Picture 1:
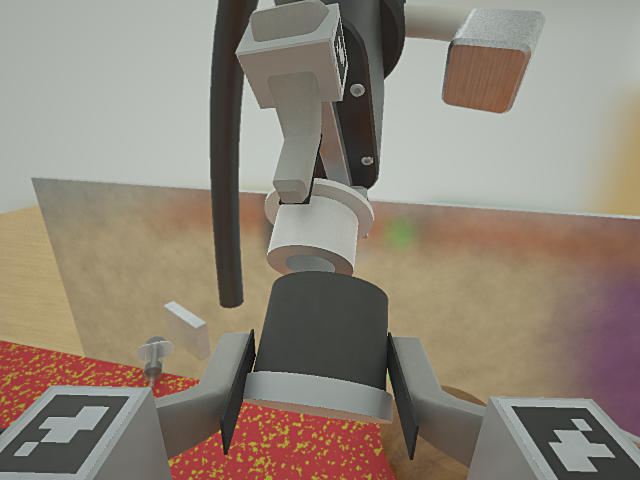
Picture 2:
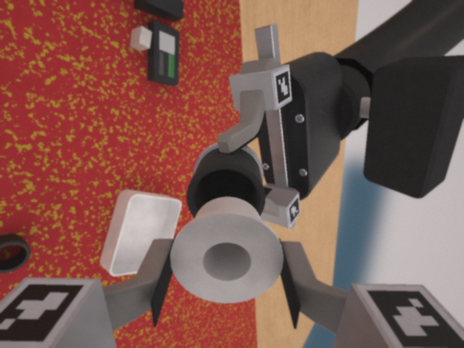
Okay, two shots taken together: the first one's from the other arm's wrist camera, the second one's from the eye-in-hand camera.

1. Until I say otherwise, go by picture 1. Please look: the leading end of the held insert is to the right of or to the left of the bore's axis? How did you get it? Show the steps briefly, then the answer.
Leading end at (309, 266), bore at (329, 297)
Gap along the axis ≈ 9.2 mm
Pushed straight in, it lands at (305, 294)
Its miss has a component of 24.3 px to the left
Scale that way ≈ 3.43 px/mm
Offset = 24.3 / 3.43 = 7.1 mm
Final answer: left

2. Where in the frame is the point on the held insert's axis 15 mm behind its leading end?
(316, 225)

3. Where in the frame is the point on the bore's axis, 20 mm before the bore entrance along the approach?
(336, 239)

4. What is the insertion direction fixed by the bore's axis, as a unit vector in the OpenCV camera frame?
[-0.13, 0.85, -0.52]

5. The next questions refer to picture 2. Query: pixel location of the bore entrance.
(225, 200)

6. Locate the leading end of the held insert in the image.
(227, 226)

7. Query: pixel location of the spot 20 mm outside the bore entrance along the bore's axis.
(222, 228)

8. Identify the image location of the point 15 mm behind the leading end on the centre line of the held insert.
(227, 252)

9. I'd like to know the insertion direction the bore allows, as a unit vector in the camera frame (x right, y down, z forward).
[0.03, -0.39, 0.92]

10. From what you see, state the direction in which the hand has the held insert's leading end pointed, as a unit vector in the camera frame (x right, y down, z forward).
[0.00, -0.37, 0.93]

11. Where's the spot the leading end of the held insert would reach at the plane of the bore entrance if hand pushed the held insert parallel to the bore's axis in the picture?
(228, 214)
